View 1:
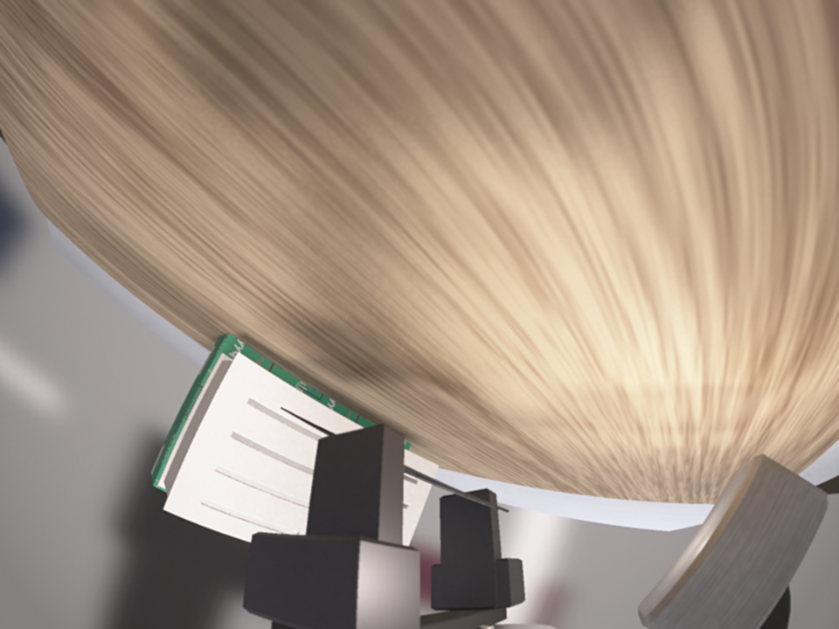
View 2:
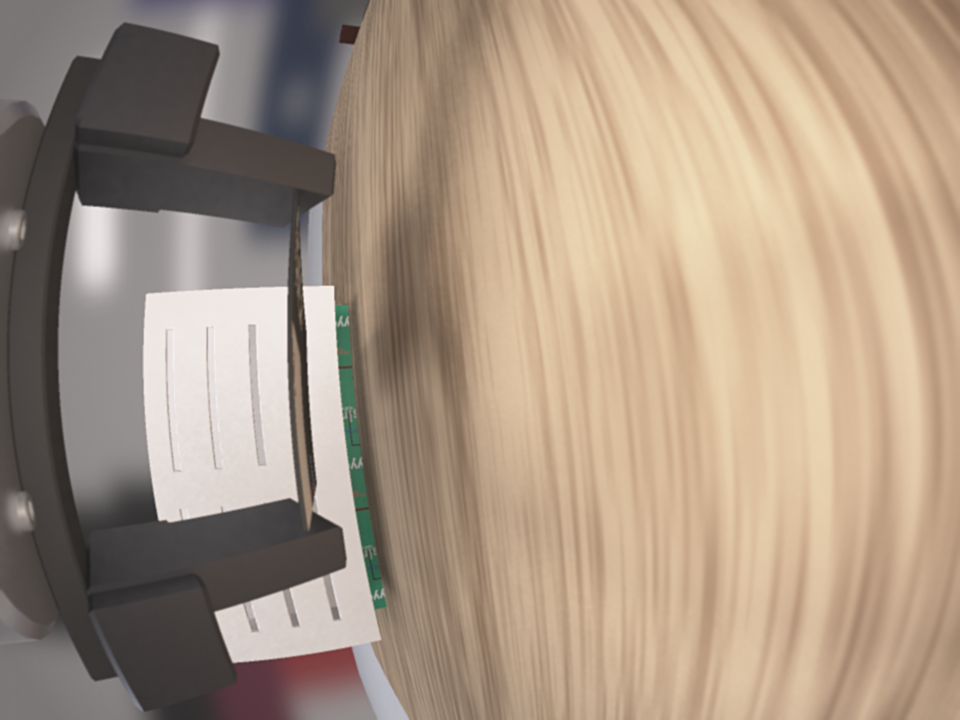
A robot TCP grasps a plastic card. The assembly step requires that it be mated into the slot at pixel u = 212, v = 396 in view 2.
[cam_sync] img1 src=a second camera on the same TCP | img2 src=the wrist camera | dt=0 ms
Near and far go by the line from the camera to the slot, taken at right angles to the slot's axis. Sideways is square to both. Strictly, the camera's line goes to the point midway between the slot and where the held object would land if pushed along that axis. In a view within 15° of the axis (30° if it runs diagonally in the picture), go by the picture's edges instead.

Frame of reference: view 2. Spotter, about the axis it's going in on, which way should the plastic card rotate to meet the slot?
Counterclockwise
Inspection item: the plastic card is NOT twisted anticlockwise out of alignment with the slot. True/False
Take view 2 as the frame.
True
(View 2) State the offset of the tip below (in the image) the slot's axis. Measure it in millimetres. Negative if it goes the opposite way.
2.1
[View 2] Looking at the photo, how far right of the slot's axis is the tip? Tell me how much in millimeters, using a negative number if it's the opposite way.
39.3
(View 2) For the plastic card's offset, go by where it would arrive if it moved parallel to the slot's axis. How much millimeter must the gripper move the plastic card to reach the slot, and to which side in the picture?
39.3 mm to the left
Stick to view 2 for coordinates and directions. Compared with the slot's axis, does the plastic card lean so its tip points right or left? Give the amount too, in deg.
Right, 5 deg
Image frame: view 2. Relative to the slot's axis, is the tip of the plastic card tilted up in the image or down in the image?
Down
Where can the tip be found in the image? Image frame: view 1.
[328, 434]
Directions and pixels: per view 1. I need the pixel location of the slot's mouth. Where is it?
[266, 489]
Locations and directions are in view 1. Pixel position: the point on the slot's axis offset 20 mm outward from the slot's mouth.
[281, 502]
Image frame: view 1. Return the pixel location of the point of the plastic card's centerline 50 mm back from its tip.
[388, 462]
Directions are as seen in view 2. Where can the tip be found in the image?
[308, 406]
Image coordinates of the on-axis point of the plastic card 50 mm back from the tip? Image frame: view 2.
[301, 383]
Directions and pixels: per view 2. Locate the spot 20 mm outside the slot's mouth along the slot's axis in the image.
[202, 392]
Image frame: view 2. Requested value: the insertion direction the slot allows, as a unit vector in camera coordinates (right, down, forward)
[-0.45, 0.15, 0.88]
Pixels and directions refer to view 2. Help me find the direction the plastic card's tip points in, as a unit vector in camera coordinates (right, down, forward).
[-0.37, 0.21, 0.90]
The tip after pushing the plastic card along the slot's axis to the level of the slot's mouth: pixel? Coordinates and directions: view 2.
[306, 408]
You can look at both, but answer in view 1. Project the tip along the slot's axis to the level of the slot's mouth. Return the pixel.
[307, 427]
